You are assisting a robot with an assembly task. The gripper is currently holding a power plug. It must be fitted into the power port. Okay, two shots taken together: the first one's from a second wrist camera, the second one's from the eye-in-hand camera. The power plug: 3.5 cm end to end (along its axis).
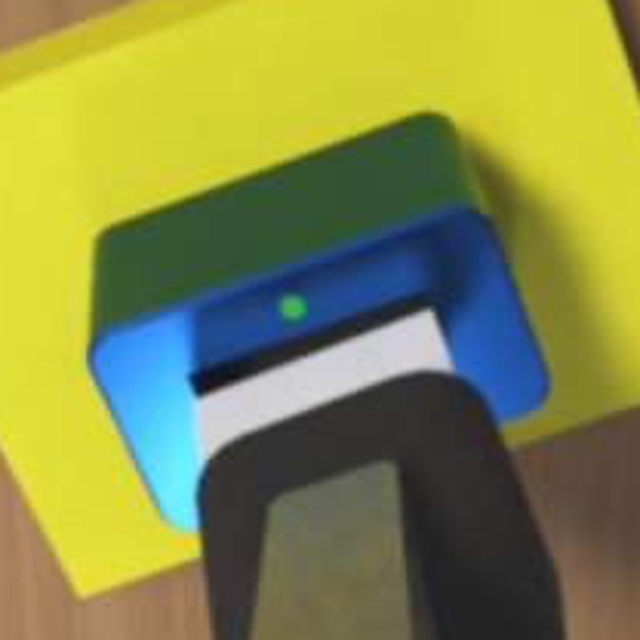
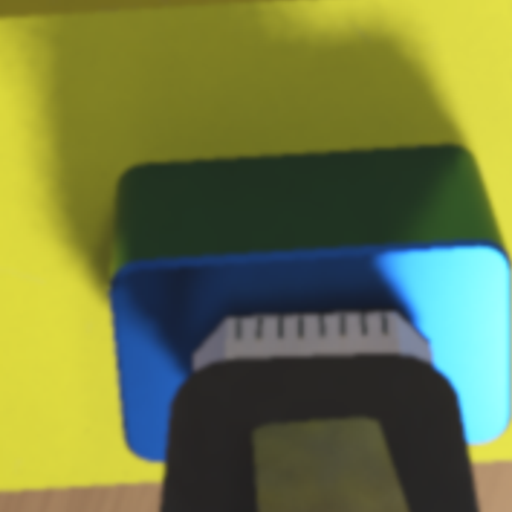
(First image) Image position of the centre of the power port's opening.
[323, 376]
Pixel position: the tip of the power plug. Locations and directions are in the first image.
[329, 395]
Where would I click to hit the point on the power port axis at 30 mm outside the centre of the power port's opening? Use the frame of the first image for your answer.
[359, 605]
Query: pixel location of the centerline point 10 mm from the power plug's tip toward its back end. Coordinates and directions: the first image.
[347, 465]
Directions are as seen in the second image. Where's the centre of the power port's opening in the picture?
[312, 356]
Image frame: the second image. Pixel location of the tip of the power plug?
[313, 357]
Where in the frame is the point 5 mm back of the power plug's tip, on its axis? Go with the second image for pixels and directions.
[314, 388]
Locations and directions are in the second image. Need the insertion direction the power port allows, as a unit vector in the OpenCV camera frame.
[-0.01, -0.39, 0.92]
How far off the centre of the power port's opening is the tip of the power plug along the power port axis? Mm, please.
1.7 mm
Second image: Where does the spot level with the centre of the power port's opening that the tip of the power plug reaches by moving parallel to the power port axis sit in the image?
[311, 347]
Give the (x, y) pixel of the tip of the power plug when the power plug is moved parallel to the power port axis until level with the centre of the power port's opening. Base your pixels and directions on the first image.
[327, 385]
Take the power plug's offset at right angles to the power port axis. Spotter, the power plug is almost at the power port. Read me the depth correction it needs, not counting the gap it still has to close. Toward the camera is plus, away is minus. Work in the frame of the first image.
+0.9 mm
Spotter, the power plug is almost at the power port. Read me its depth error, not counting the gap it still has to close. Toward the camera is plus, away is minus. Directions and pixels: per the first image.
-0.9 mm
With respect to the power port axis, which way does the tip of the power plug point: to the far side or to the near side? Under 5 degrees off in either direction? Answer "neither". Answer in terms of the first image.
neither
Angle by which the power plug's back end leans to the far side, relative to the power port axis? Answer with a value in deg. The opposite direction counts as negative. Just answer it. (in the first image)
1
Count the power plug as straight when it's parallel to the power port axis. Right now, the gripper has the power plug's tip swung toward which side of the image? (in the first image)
Left
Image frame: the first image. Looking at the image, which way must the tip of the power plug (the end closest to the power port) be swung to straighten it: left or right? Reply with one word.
right
